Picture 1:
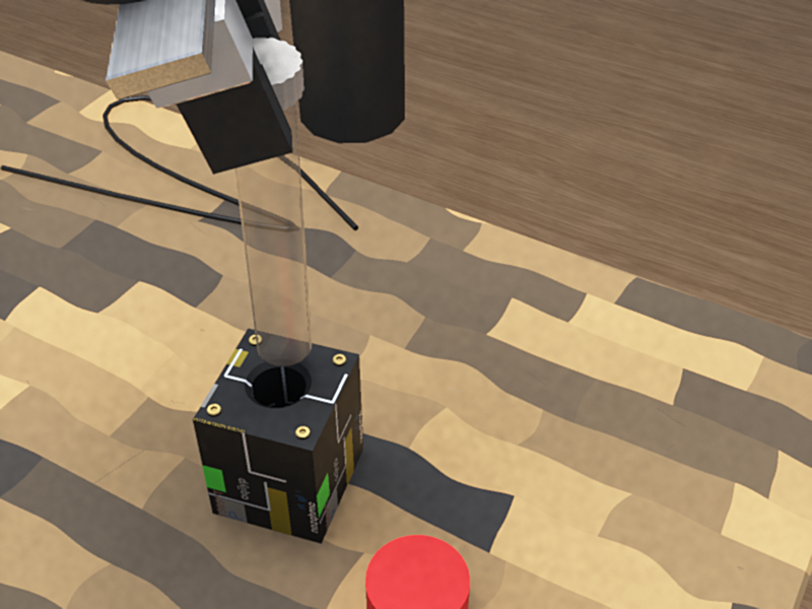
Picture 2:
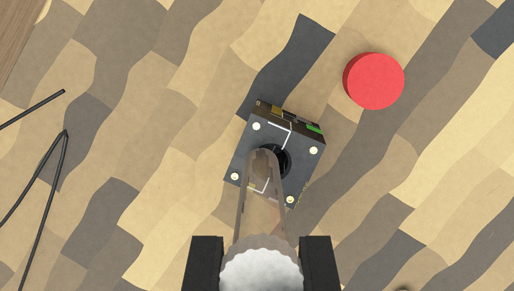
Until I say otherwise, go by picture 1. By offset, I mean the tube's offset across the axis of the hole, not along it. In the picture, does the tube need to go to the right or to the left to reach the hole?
It needs to go to the left.
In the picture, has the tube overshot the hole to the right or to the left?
It has overshot to the right.
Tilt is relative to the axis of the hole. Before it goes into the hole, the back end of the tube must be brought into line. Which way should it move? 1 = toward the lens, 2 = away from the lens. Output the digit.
2
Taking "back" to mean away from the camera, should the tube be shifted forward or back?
forward
